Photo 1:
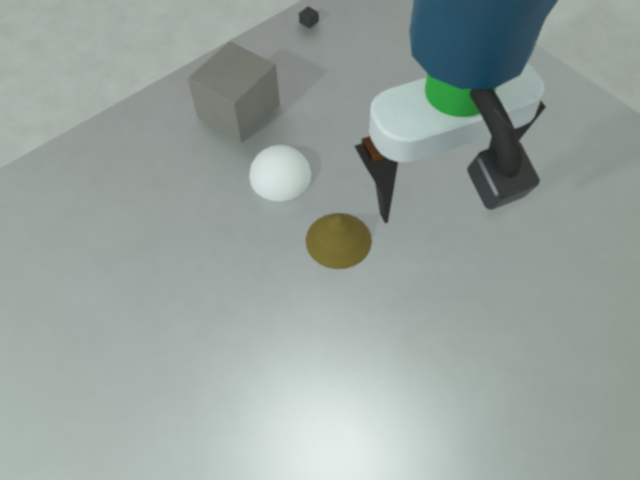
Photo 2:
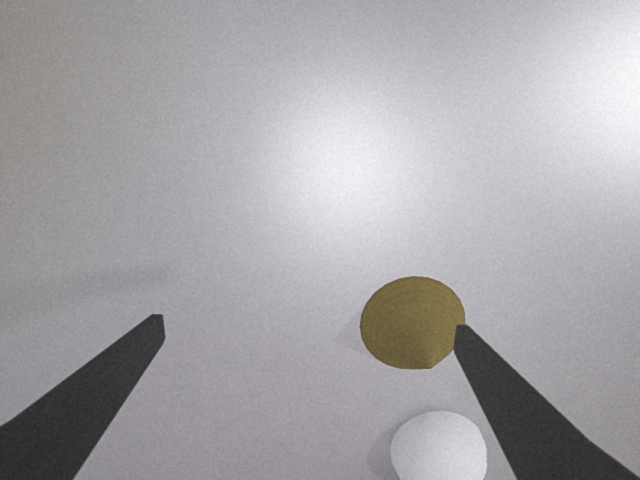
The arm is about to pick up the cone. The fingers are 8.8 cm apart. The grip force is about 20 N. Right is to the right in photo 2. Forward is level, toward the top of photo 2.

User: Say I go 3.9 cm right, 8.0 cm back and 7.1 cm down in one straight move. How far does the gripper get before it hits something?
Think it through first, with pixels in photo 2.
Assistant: Path of the gripper's tip: [309, 331] to [387, 393]
Height above the table: 10.9 cm to 3.8 cm
Nothing is in the way.
Answer: All the way
